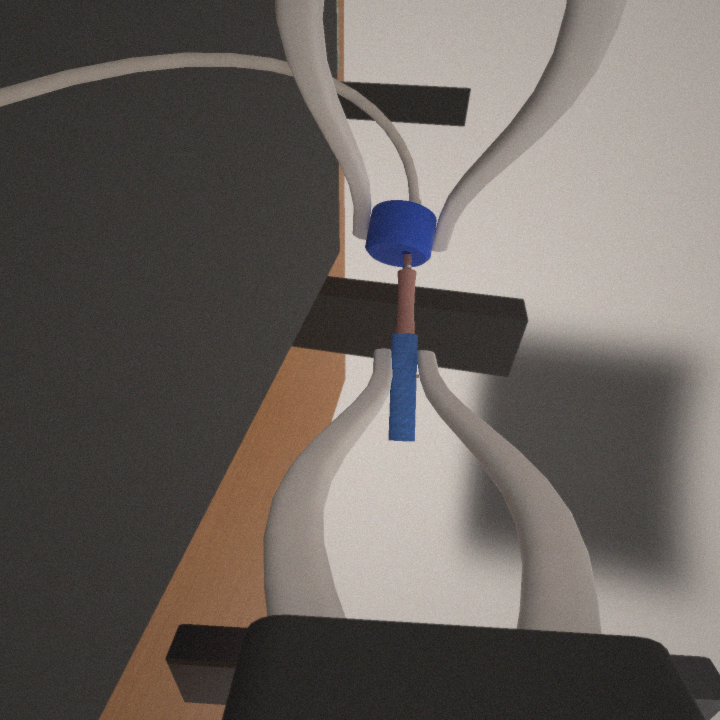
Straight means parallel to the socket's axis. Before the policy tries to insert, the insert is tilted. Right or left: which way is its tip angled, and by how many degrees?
Left, 7.9 degrees
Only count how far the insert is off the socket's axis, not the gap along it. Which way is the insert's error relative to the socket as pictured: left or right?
Right
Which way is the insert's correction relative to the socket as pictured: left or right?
Left
